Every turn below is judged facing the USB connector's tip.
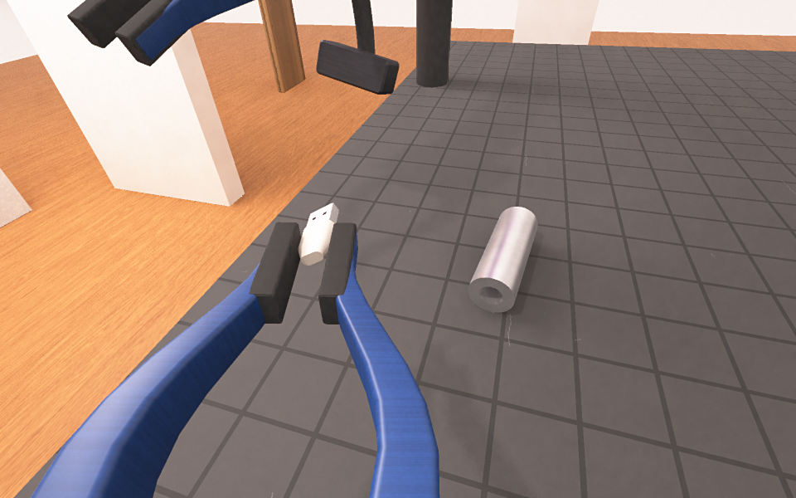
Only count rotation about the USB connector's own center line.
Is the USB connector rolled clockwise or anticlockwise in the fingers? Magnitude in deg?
Clockwise, 30°
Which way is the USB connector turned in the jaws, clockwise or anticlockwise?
Clockwise
